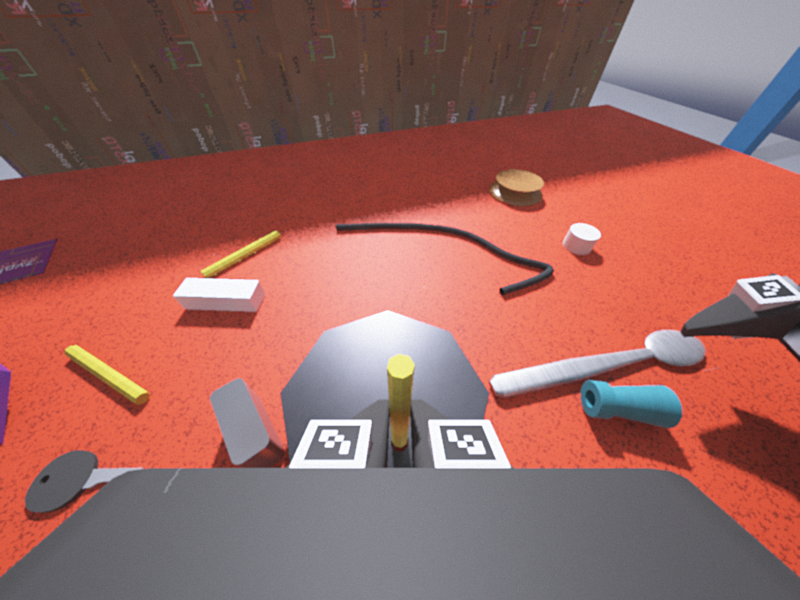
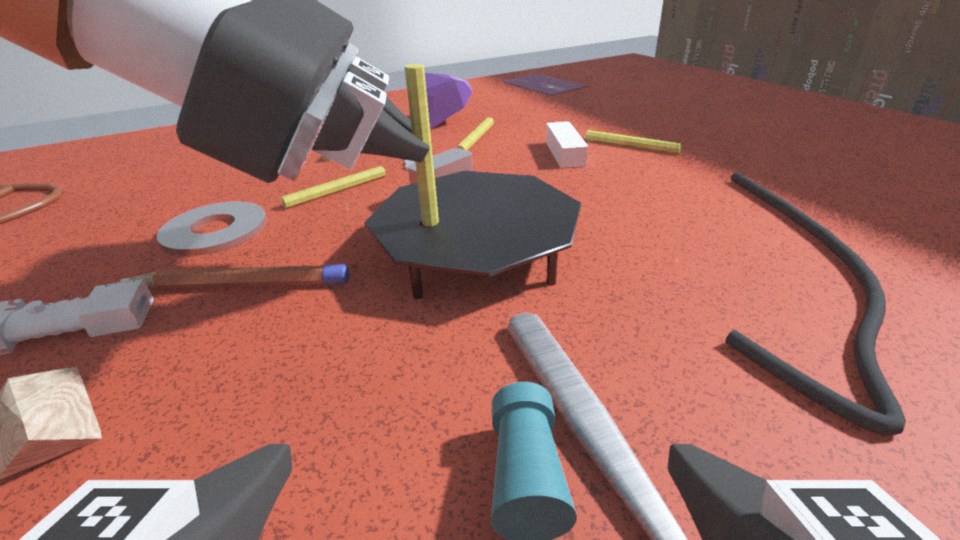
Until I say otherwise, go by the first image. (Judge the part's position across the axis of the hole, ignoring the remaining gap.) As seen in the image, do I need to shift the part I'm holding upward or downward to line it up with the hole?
downward

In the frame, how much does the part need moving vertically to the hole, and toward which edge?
1.3 mm, toward the bottom edge
